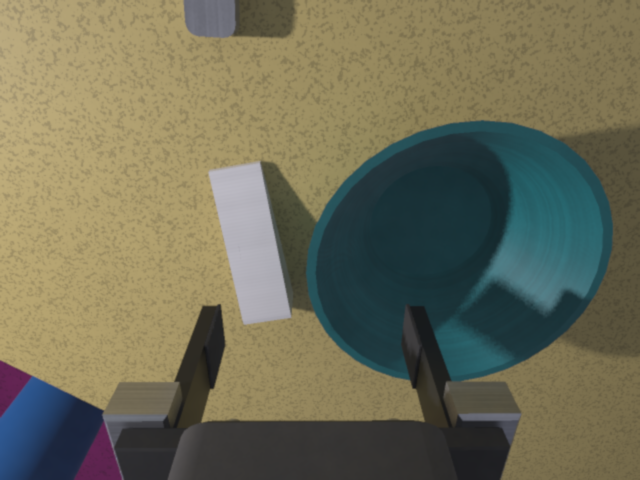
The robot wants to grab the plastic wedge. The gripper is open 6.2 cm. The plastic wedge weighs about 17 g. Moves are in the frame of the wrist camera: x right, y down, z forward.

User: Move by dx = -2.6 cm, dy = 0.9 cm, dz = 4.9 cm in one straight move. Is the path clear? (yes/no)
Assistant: no
